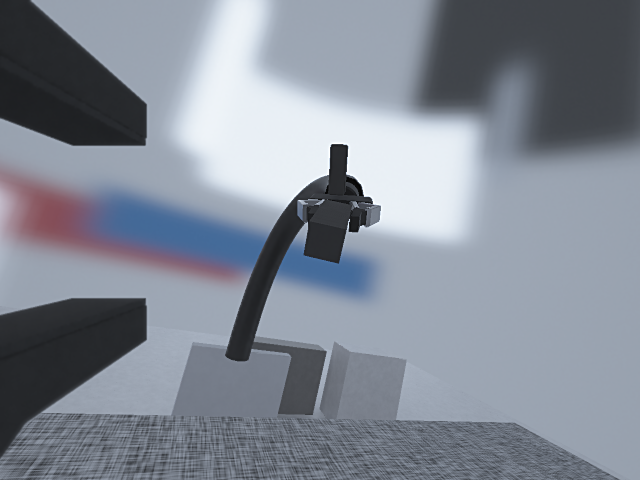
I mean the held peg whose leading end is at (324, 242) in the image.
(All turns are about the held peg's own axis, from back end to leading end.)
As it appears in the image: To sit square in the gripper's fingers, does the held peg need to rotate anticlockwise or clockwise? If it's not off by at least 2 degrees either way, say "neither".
Anticlockwise
